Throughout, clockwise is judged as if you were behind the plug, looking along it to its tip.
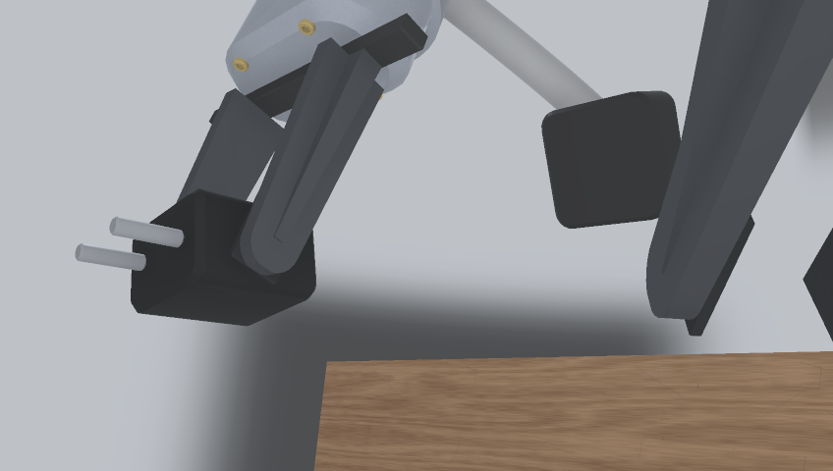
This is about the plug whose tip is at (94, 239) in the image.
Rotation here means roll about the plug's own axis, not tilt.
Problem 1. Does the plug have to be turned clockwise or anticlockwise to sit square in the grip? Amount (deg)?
11° anticlockwise

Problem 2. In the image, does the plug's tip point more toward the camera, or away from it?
toward
